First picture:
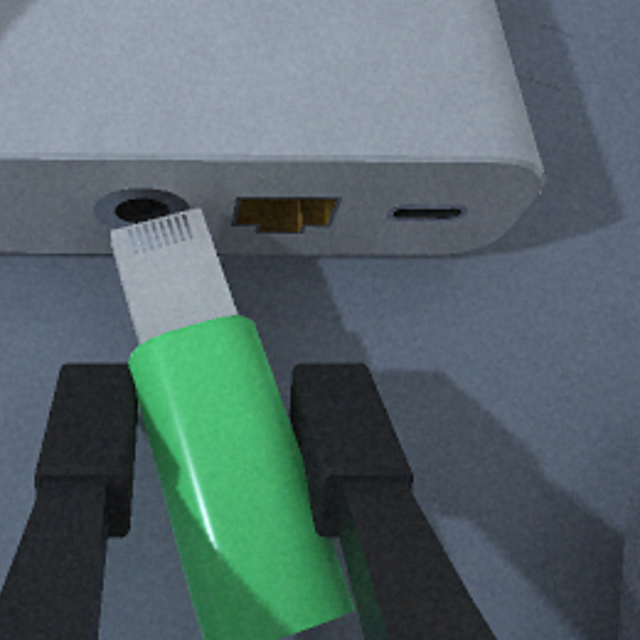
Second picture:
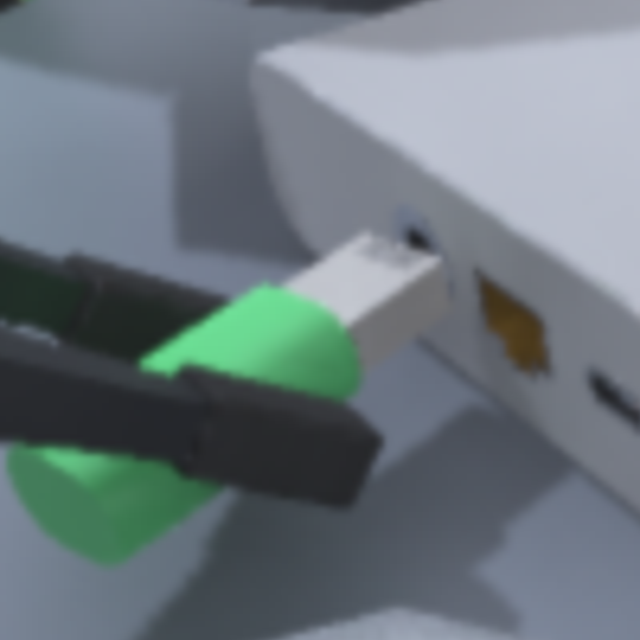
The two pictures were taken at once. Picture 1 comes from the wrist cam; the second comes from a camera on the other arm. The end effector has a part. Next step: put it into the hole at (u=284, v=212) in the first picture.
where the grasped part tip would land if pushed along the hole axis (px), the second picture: (431, 261)
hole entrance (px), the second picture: (513, 323)

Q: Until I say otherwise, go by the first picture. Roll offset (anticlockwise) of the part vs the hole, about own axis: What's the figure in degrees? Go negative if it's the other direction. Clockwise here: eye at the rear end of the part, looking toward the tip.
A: 0.8

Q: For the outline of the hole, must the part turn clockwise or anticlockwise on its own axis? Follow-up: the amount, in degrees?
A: 0.8 deg clockwise
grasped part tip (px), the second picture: (410, 270)
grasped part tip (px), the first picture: (155, 229)

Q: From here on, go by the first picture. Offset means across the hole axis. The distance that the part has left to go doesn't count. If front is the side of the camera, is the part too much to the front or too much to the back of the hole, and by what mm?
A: Too much to the front, 2 mm.

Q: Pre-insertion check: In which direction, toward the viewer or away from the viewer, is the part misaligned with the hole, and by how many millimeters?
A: Toward the viewer, 2 mm
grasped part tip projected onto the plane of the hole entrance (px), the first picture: (155, 210)

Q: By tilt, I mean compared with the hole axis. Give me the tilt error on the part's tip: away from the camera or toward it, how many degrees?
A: Toward the camera, 2.1°
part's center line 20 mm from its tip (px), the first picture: (203, 381)
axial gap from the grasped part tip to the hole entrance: 3 mm
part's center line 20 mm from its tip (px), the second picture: (273, 363)
